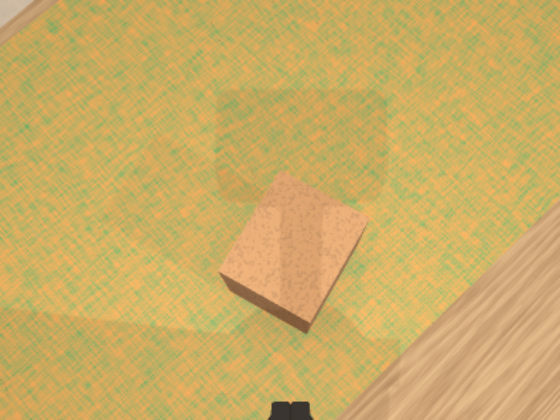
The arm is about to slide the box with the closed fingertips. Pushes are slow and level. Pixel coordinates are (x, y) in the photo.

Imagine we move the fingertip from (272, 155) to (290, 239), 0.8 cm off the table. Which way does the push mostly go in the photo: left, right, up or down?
down

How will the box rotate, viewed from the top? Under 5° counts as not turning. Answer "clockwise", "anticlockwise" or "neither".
neither
